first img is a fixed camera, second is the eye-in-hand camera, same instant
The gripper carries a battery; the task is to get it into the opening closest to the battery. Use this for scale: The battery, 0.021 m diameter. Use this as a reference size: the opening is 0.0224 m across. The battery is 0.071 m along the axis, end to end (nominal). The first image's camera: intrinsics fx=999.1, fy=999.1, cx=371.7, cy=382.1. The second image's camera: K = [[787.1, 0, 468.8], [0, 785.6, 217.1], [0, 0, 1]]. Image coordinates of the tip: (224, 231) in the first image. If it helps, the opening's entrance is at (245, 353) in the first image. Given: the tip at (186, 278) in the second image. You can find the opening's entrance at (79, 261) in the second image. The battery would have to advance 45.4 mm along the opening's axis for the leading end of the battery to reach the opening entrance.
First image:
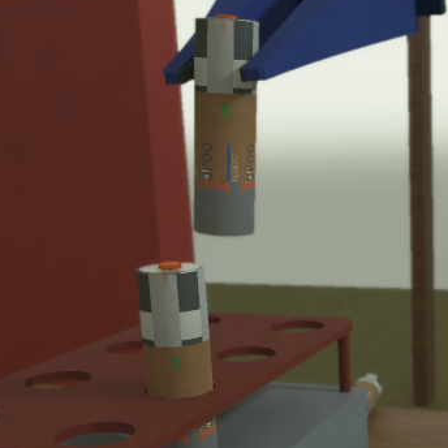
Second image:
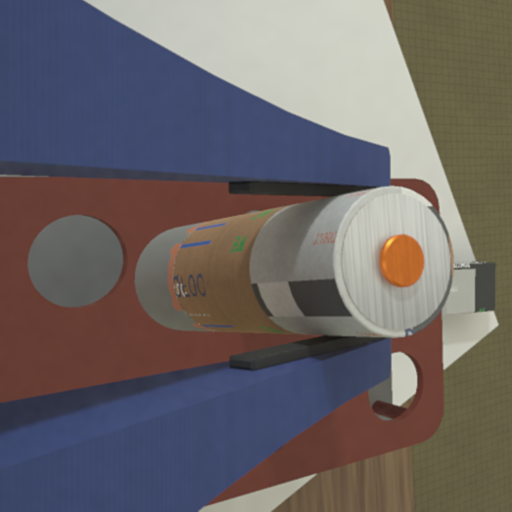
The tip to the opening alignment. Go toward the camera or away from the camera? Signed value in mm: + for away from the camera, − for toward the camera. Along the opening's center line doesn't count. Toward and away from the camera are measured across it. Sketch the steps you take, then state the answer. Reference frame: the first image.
The first image: tip at (224, 231), opening at (245, 353)
The second image: tip at (186, 278), opening at (79, 261)
Let g be the gap along the axis, d the offset away from the first image's camera, and s the offset to the right in the first image
s ≈ -4.7 mm
In the first image it looks 43.0 mm out along the axis: 0.97 g + 0.24 d = 43.0
In the second image it looks 19.8 mm out along the axis: 0.3 g - 0.74 d - 0.61 s = 19.8
Solving: g = 45.4 mm, d = -4.5 mm
So: 4.5
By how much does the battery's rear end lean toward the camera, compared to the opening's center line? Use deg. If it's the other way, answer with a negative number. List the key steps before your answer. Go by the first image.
If it were straight, the battery would be seen about 83° from end-on
It's seen about 81° from end-on
Its rear end leans 83 - 81 = 2° toward the camera, so its tip points away from the camera
So: 2
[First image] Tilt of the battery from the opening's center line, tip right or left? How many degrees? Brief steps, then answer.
Tip at (224, 231)
50 mm back along its center line: (226, 82)
If it were straight, that would be at (213, 82)
The difference has a component of 12.2 px right
At about 3.01 px/mm, that's 12.2 / 3.01 = 4.1 mm
Its rear end leans asin(4.1 / 50) = 5° that way, so its tip points left
So: left, 5°
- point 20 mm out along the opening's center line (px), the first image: (242, 300)
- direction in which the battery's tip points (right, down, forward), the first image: [-0.06, 0.95, 0.30]
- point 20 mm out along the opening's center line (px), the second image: (109, 265)
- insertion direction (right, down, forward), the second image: [-0.69, 0.00, 0.73]
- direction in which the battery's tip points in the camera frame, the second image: [-0.68, 0.09, 0.73]
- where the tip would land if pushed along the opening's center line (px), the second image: (107, 267)
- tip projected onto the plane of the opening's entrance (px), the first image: (232, 357)
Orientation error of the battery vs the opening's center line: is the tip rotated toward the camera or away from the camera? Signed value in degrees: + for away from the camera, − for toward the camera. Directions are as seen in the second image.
1
